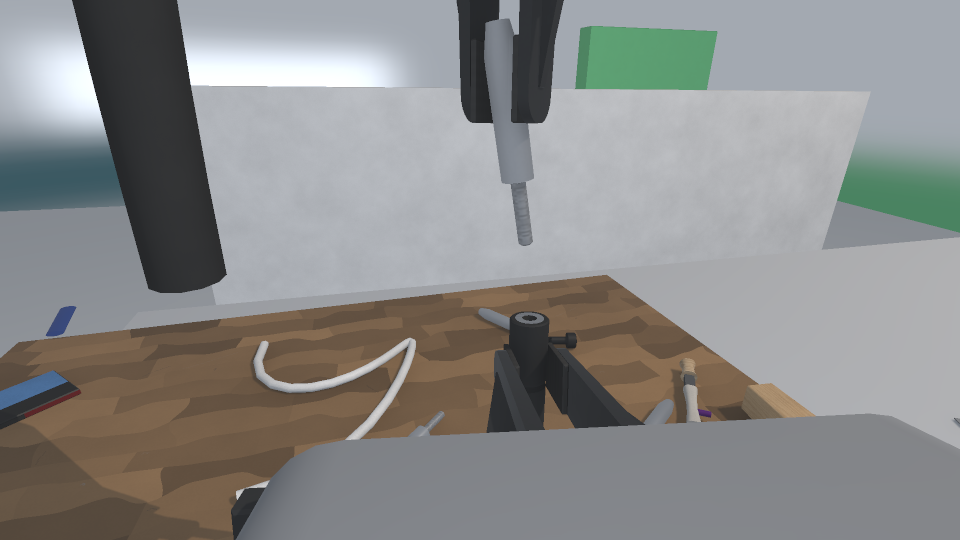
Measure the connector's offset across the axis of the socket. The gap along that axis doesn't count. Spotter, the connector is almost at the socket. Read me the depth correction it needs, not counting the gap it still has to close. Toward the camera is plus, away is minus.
+2 mm
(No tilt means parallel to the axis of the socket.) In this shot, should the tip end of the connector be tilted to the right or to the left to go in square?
It should be tilted to the left.
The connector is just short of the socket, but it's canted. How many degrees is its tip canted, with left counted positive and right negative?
-9°
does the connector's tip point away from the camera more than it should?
yes
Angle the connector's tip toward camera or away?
toward
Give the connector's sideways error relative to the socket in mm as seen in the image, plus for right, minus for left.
-2 mm
